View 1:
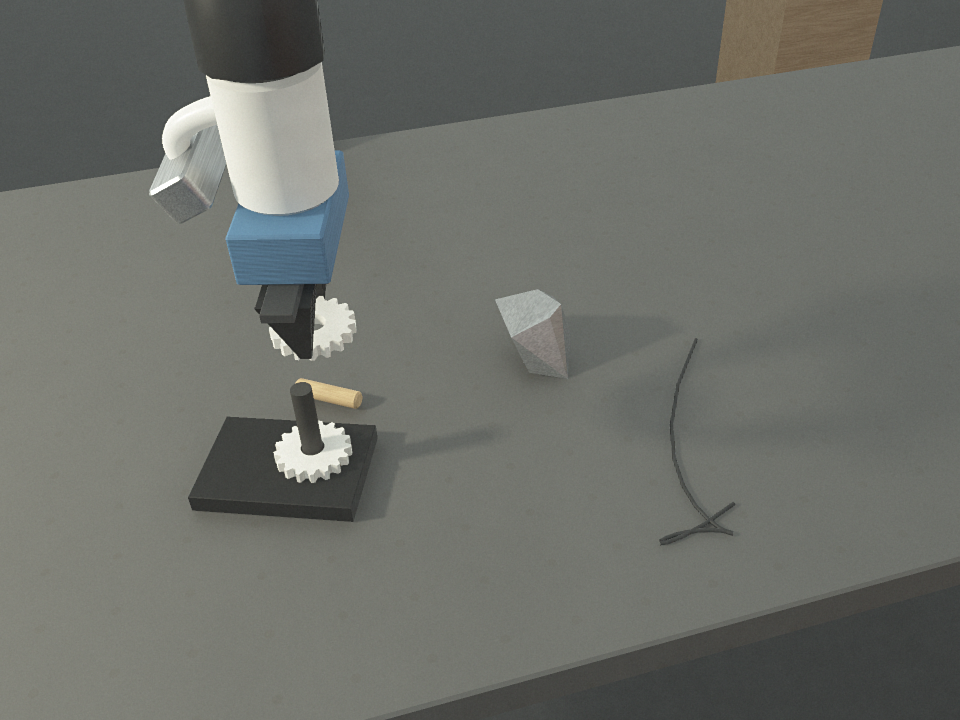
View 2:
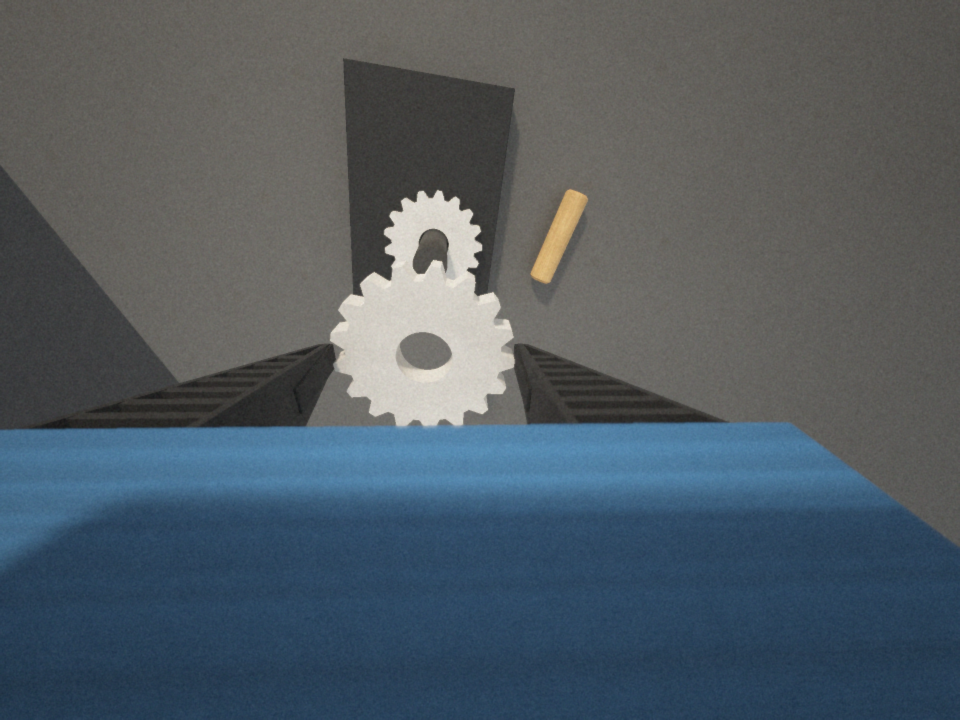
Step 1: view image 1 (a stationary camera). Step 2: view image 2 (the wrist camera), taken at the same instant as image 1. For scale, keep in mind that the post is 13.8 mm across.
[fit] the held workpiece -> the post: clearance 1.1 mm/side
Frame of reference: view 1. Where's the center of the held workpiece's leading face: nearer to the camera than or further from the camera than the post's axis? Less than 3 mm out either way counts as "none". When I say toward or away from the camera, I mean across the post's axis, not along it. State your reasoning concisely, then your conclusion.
Leading end at [314, 332], post at [300, 389]
Gap along the axis ≈ 44.8 mm
Pushed straight on, it lands at [324, 388]
Its miss has a component of 4.1 px nearer to the camera
Scale that way ≈ 1.01 px/mm
Offset = 4.1 / 1.01 = 4.1 mm
Answer: Nearer

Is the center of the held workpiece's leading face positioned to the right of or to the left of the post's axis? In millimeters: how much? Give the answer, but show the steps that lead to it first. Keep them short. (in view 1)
Leading end at [314, 332], post at [300, 389]
Gap along the axis ≈ 44.8 mm
Pushed straight on, it lands at [324, 388]
Its miss has a component of 23.2 px to the right
Scale that way ≈ 1.61 px/mm
Offset = 23.2 / 1.61 = 14.4 mm
Answer: Right, 14.4 mm
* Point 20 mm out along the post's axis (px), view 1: [295, 364]
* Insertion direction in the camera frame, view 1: [0.03, 0.77, 0.63]
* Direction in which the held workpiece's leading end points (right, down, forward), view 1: [0.03, 0.74, 0.67]
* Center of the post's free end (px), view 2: [430, 264]
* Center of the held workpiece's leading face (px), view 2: [426, 346]
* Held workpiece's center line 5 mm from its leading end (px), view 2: [425, 354]
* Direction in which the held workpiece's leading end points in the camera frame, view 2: [-0.04, -0.47, 0.88]
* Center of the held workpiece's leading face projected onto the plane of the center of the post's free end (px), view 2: [431, 301]

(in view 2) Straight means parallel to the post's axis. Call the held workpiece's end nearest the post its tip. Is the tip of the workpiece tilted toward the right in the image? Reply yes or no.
yes
